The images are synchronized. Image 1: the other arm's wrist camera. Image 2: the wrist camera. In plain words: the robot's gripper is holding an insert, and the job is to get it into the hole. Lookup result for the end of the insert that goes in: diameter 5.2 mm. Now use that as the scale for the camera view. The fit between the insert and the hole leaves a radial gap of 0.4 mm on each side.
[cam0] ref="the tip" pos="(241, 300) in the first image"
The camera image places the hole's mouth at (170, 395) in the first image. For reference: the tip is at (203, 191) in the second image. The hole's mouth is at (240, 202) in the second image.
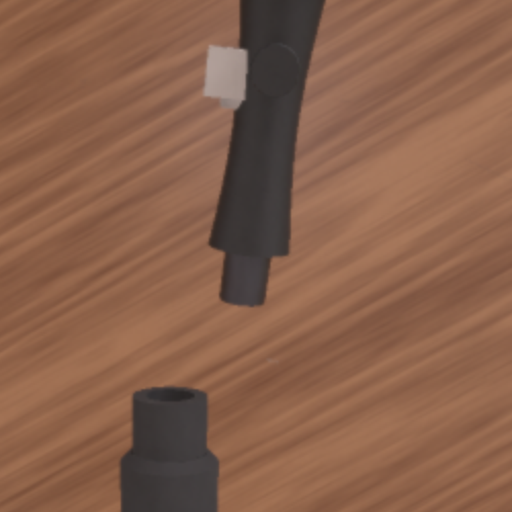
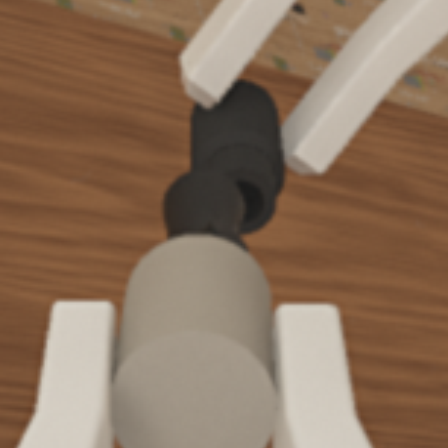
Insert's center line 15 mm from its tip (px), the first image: (260, 159)
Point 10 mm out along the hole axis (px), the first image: (170, 310)
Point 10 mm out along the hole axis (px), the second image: (242, 240)
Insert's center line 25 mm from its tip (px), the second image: (199, 274)
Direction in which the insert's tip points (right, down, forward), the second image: [0.06, -0.41, 0.91]
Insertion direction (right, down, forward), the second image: [0.03, -0.52, 0.86]
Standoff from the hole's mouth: 11.5 mm
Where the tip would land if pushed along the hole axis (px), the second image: (203, 149)
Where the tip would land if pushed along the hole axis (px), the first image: (238, 401)
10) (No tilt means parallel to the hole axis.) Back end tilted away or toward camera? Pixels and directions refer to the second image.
toward
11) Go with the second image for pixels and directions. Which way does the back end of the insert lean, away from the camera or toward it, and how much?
Toward the camera, 7.0 degrees.
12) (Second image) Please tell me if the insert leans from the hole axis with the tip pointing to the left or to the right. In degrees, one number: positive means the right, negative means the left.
1.1
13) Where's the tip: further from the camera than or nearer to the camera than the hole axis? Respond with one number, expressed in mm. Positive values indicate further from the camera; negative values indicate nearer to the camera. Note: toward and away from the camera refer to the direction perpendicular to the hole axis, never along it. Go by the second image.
-7.3
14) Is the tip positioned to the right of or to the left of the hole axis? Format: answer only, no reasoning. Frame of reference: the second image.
Left
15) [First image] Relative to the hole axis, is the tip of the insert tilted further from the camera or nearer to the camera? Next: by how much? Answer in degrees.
Further, 4.4 degrees
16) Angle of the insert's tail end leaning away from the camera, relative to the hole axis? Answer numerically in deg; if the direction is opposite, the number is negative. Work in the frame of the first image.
-4.4
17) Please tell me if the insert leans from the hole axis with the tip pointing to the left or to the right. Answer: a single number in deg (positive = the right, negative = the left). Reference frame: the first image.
-5.6
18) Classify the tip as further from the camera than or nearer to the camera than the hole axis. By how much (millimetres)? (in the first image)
Nearer, 2.6 mm
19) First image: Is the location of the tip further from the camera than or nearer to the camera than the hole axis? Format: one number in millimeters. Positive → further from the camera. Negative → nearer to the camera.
-2.6
